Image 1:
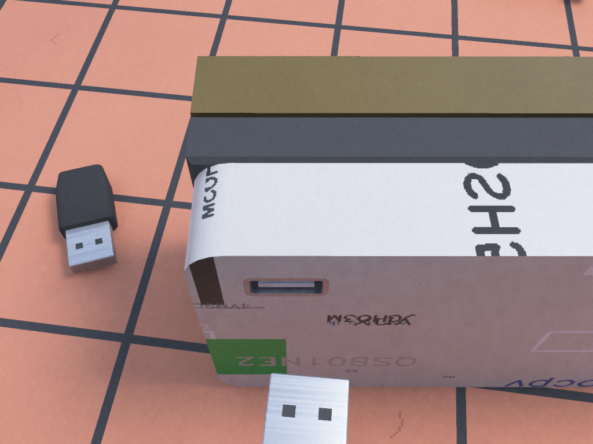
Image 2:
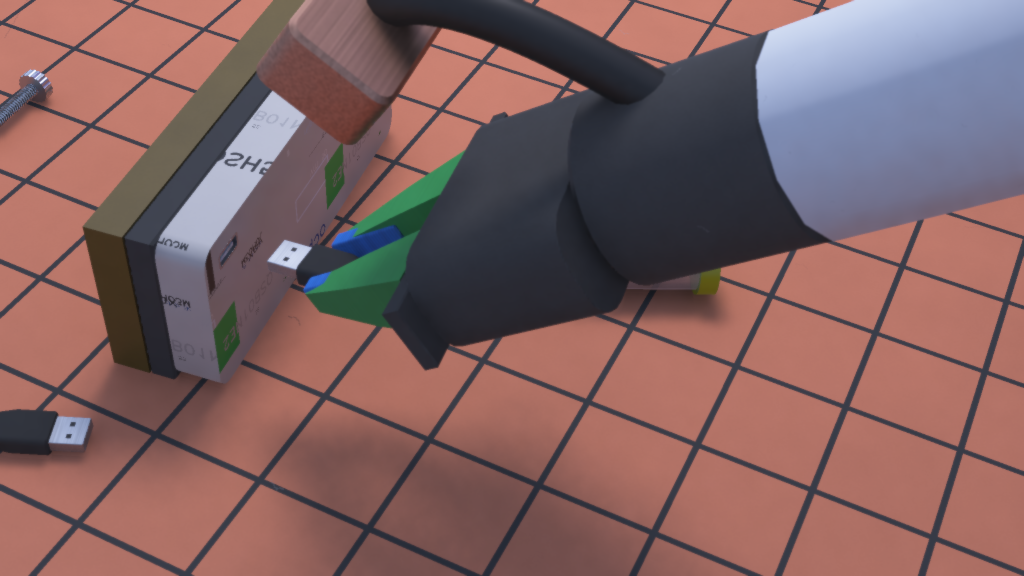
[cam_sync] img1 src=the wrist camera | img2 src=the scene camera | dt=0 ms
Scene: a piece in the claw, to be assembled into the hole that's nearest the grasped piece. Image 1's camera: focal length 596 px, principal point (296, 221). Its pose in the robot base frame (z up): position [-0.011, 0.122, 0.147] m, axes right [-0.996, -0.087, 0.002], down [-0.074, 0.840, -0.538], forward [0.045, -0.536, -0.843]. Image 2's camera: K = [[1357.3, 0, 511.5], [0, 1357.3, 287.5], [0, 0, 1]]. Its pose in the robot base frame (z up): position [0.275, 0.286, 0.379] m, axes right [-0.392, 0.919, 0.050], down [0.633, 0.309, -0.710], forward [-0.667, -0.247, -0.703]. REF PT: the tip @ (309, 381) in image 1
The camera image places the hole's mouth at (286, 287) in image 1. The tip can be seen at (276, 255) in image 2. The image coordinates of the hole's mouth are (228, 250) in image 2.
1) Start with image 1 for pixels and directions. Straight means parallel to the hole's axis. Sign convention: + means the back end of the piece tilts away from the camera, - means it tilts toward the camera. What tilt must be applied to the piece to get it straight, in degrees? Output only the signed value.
+4
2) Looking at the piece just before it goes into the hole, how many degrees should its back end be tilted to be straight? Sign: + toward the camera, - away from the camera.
-4°
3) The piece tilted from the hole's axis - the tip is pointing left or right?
right
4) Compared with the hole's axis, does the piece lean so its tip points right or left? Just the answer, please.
right
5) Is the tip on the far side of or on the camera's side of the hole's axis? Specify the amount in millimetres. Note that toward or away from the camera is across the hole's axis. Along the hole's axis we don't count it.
camera's side, 0.2 mm
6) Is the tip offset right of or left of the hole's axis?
right
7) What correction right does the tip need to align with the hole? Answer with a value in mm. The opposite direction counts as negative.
-3.8
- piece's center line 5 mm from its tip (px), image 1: (307, 413)
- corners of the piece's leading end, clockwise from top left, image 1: (270, 371), (349, 378), (347, 390), (271, 383)
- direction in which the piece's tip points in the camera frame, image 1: [0.09, -0.80, 0.60]
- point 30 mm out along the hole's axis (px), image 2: (309, 272)
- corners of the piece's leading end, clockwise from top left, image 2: (284, 239), (286, 249), (268, 270), (266, 261)
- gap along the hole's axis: 16.2 mm
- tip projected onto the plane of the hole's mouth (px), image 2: (233, 243)
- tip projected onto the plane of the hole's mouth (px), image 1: (308, 286)
